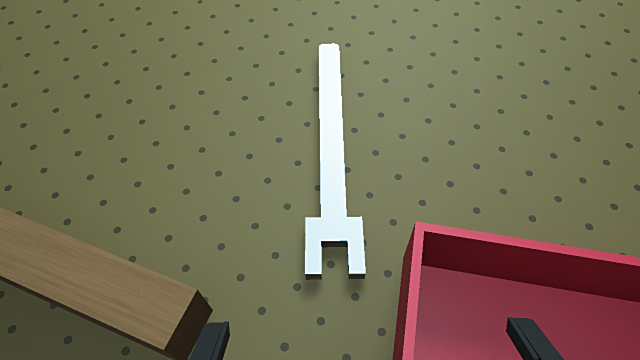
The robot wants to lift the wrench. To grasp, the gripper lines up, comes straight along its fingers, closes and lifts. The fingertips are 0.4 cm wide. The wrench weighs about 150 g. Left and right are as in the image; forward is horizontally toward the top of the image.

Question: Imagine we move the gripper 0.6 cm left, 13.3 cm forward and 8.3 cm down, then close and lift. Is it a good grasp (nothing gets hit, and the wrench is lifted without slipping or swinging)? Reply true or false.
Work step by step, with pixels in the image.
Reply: Open fingertips: [270, 124] and [397, 121]
Their height above the table: 2.1 cm
Way in: clear.
Between the pads: nothing. They close 1.5 cm to the side of it.
Answer: false

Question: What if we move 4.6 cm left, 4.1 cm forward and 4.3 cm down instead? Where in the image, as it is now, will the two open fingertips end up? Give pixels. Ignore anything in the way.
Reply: [143, 248] and [327, 245]
